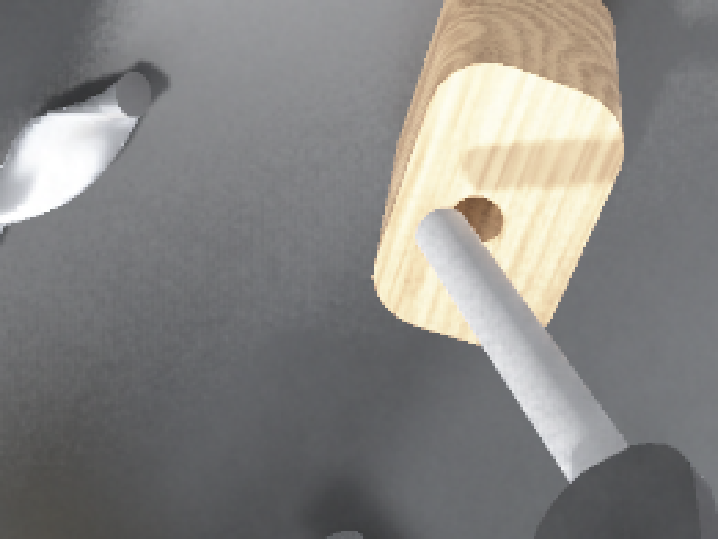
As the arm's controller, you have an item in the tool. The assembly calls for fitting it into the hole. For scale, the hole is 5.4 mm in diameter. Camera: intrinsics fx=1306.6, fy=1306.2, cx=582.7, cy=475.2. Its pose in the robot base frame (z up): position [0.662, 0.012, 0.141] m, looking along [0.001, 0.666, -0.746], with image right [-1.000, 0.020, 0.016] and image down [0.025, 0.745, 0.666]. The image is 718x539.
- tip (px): (442, 232)
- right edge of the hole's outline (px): (503, 225)
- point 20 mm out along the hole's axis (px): (466, 338)
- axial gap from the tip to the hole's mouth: 11.4 mm
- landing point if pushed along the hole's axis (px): (449, 170)
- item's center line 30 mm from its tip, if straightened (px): (415, 446)
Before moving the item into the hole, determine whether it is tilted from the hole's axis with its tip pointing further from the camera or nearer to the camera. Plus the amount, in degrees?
further, 5 deg
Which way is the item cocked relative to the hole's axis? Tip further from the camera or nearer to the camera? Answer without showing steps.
further
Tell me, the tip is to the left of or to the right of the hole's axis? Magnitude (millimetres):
left, 3.2 mm
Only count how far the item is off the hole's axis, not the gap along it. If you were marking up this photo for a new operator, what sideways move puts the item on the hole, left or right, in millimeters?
Right, 3.2 mm
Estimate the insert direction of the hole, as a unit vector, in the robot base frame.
[0.00, 0.00, -1.00]
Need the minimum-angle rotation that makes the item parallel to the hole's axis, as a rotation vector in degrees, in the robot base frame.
[-1, 22, 0]
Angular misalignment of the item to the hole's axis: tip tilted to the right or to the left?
left
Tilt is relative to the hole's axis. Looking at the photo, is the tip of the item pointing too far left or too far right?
It's pointing too far left.
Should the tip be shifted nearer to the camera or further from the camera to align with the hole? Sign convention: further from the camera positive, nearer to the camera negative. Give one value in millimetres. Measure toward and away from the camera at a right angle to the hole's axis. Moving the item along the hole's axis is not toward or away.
5.3
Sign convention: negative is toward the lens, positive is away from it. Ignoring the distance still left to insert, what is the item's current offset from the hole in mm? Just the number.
-5.3
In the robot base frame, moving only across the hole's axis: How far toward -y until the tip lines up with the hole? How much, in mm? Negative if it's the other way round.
-5.8
